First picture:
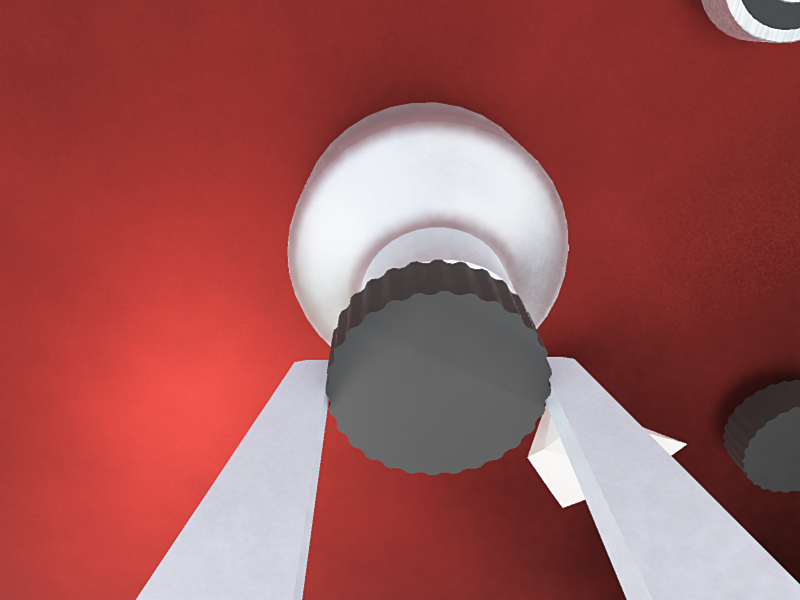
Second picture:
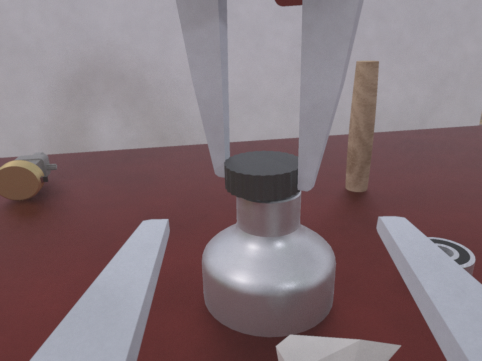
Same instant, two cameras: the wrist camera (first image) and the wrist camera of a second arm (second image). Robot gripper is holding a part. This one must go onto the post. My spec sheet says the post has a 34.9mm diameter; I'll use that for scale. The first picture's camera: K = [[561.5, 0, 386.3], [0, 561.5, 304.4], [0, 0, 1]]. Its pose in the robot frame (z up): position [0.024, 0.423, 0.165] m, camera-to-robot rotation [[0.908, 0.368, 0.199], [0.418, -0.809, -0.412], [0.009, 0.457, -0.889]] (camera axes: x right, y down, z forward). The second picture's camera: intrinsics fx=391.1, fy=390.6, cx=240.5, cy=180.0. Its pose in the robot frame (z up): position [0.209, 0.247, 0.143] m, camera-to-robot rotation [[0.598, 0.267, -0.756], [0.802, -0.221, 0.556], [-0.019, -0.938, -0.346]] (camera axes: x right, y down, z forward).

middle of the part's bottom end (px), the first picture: [432, 352]
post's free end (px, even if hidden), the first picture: [442, 339]
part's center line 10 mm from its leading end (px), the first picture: [436, 381]
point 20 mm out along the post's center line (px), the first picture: [453, 398]
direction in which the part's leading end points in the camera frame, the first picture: [0.00, -0.47, 0.88]
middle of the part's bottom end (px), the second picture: [263, 185]
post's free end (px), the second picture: [268, 189]
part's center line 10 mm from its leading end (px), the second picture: [263, 167]
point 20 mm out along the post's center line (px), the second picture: [268, 153]
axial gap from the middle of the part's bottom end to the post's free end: 0.0025 m
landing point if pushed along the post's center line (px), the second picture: [263, 189]
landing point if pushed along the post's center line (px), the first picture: [431, 346]
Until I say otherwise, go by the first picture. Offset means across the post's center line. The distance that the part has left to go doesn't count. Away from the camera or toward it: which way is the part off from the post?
away
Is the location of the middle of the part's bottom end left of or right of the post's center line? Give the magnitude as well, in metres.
0.0024 m left
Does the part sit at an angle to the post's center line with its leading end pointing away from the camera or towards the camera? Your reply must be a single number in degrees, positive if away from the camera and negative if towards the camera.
-1
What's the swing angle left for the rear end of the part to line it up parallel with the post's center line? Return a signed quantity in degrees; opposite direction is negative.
0
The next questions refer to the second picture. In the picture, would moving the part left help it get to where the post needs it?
No
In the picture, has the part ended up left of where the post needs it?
Yes
